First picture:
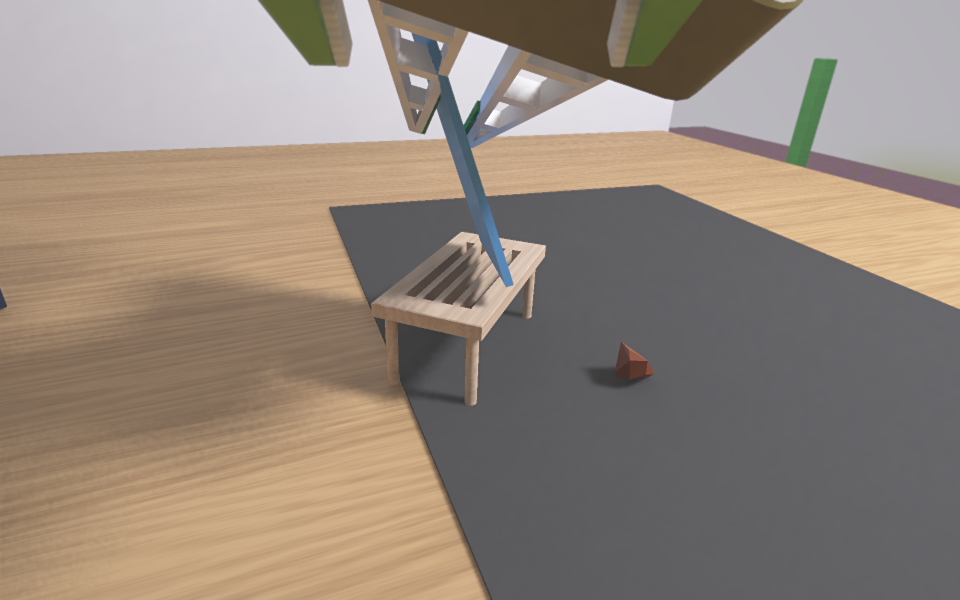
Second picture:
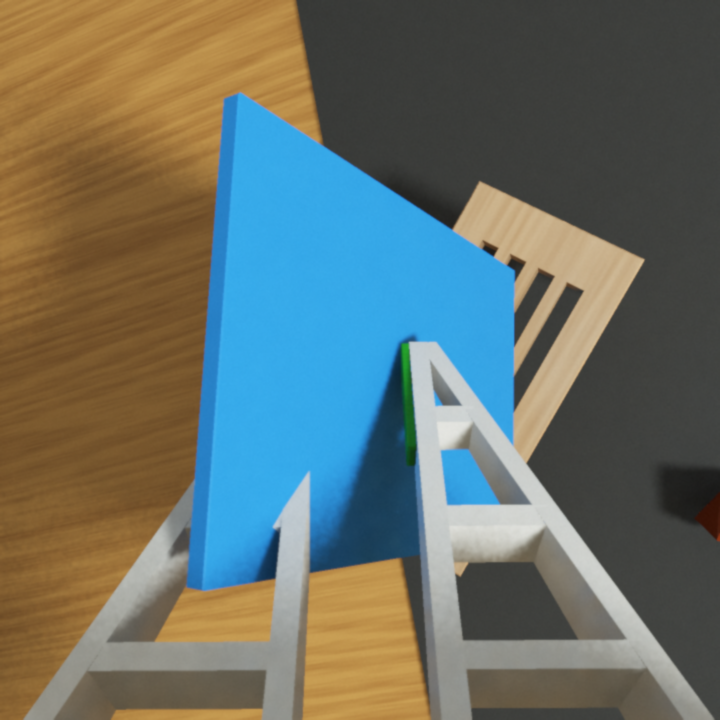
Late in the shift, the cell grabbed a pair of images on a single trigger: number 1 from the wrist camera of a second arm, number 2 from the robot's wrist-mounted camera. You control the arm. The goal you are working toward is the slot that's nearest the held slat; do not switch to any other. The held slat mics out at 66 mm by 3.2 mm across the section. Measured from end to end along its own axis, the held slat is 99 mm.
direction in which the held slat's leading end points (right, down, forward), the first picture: [0.30, 0.87, 0.39]
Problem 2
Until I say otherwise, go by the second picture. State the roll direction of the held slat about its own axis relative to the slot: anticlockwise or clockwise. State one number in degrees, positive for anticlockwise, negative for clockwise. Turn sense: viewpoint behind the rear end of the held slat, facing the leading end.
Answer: 30
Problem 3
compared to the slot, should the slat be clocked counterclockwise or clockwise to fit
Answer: clockwise
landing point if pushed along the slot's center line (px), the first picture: x=494, y=275
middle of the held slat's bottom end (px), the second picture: x=507, y=401
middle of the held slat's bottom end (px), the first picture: x=495, y=260
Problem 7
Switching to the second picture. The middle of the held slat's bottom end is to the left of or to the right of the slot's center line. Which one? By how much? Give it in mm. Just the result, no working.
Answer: right, 0.2 mm
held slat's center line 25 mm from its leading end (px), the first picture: x=477, y=207
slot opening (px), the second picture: x=508, y=402
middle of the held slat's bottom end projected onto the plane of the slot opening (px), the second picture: x=509, y=401
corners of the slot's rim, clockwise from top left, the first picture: x=512, y=249, x=521, y=251, x=471, y=308, x=459, y=306
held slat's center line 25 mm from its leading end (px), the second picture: x=462, y=389
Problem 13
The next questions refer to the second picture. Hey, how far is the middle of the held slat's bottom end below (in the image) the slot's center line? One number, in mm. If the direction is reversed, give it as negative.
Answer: -0.2
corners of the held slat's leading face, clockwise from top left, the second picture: x=502, y=272, x=514, y=270, x=512, y=539, x=500, y=537
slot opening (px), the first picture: x=494, y=275
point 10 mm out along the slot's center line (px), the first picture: x=495, y=254
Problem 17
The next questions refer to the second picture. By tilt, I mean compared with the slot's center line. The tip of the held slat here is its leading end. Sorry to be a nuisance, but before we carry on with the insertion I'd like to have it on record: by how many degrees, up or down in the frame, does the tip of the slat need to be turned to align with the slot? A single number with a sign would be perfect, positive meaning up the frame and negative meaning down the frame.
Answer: +5°
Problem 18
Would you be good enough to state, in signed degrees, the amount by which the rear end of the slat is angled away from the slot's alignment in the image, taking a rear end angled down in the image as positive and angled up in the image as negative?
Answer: -5°
